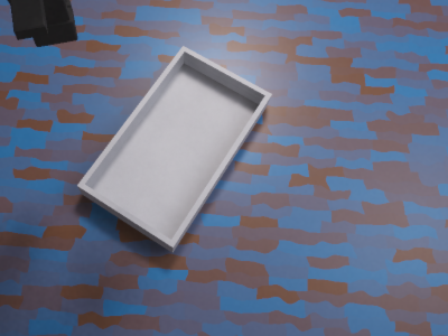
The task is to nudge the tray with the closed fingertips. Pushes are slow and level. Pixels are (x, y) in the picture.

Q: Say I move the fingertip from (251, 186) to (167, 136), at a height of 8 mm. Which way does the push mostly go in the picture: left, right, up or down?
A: left

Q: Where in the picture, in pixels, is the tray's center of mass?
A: (178, 145)

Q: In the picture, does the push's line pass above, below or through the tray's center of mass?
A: Through it

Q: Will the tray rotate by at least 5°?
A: No.
